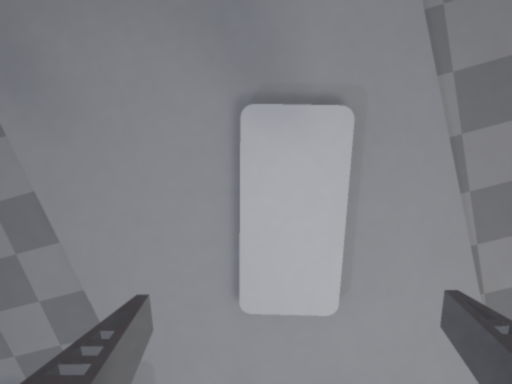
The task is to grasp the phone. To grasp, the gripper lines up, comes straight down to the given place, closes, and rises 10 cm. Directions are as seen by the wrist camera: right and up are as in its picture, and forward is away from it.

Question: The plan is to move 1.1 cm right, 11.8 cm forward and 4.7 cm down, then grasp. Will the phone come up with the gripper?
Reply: No
